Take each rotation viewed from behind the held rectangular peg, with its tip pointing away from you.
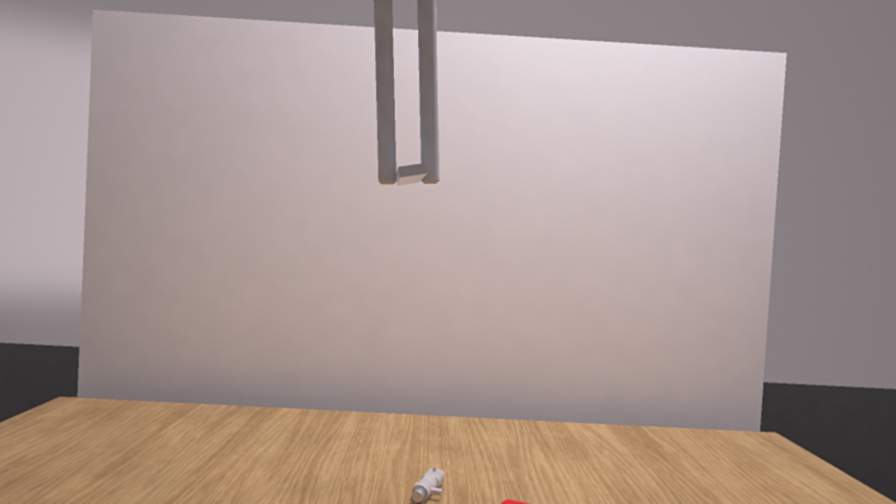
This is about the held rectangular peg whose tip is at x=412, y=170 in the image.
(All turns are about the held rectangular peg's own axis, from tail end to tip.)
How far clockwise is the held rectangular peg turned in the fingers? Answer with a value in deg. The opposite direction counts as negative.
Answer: 8
